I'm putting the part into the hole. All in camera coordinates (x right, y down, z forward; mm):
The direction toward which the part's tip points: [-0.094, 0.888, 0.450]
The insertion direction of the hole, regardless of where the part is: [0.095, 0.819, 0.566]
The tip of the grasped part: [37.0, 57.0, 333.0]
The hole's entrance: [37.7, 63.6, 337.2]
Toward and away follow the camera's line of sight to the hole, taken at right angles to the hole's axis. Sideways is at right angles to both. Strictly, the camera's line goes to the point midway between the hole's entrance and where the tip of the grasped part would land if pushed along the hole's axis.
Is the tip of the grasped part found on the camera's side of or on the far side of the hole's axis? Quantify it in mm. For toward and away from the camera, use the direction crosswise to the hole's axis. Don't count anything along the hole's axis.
0 mm

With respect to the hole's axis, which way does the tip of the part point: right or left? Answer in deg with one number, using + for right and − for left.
-10

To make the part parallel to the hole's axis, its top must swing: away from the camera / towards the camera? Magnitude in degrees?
Towards, 8 deg
